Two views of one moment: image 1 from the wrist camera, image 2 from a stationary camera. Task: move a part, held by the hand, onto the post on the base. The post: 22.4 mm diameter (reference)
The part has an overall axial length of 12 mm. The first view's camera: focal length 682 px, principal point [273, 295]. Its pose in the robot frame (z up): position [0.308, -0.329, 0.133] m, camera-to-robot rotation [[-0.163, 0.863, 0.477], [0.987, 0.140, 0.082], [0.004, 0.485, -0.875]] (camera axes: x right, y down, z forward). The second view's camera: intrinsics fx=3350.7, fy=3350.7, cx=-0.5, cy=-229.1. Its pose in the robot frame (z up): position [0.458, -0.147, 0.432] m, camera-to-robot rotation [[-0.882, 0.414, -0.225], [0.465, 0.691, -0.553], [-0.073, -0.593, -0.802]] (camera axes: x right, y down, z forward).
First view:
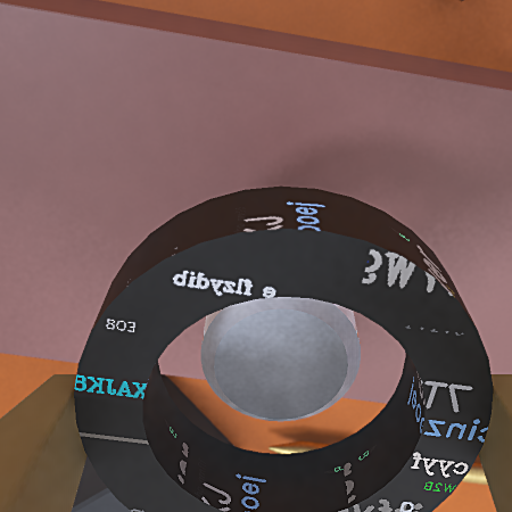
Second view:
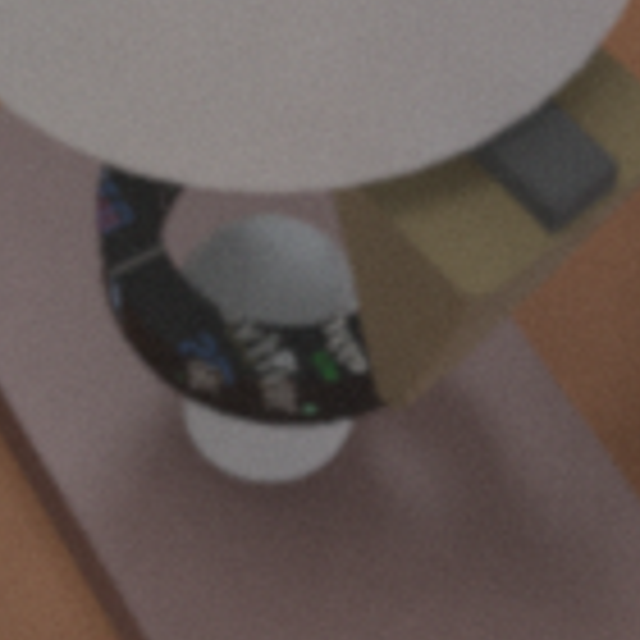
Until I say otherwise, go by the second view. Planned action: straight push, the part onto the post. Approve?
Yes. It's lined up and straight, so guide it straight on.
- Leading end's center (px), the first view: [281, 359]
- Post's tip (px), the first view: [281, 366]
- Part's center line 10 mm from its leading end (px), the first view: [283, 407]
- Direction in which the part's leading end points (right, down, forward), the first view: [-0.01, -0.48, 0.88]
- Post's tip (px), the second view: [265, 286]
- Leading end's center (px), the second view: [289, 253]
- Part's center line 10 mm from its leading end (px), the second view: [289, 214]
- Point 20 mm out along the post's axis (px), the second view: [264, 208]
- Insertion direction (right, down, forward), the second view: [0.07, 0.59, 0.80]
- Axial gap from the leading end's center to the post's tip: 3.9 mm
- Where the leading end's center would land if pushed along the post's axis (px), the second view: [289, 268]
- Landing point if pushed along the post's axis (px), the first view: [281, 342]
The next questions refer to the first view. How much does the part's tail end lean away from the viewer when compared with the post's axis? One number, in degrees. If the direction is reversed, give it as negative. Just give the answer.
0
